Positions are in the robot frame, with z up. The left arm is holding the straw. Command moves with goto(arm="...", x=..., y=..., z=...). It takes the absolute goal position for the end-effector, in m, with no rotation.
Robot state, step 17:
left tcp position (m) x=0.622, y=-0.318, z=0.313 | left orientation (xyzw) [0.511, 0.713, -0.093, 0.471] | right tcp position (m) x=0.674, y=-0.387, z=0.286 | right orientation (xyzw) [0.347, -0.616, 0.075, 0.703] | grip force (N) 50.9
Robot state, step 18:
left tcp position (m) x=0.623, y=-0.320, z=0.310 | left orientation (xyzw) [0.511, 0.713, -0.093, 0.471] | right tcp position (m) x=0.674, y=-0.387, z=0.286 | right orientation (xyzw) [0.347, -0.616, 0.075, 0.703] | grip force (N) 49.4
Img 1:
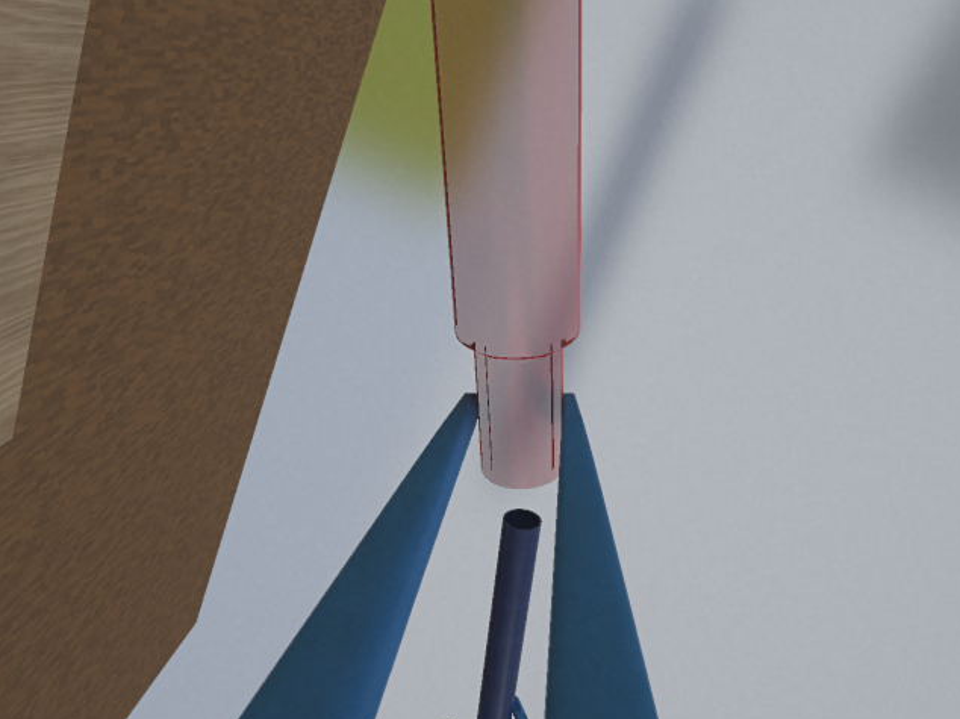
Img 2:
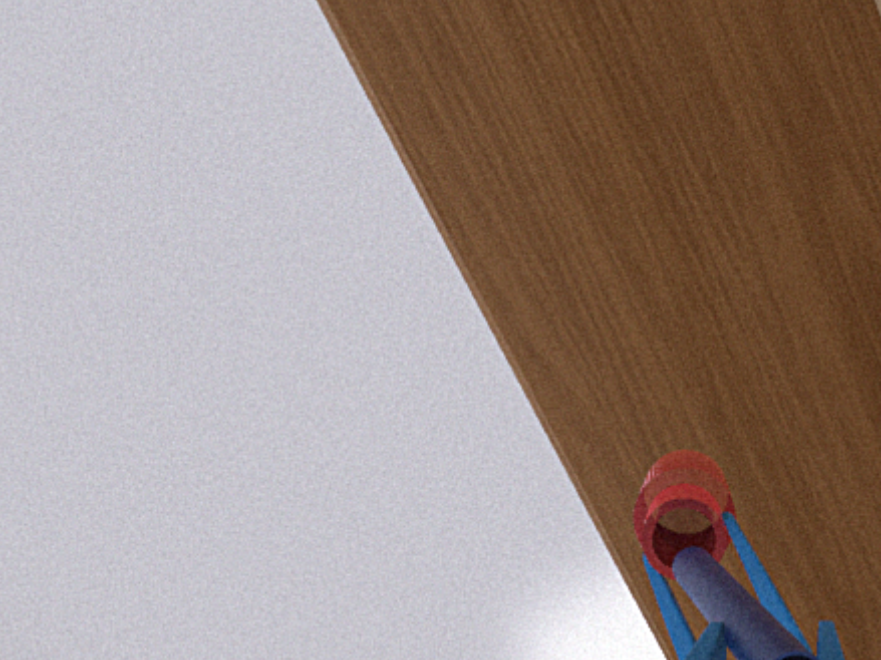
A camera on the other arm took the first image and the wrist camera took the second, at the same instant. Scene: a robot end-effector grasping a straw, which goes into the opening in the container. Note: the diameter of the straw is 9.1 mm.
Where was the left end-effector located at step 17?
x=0.622, y=-0.318, z=0.313
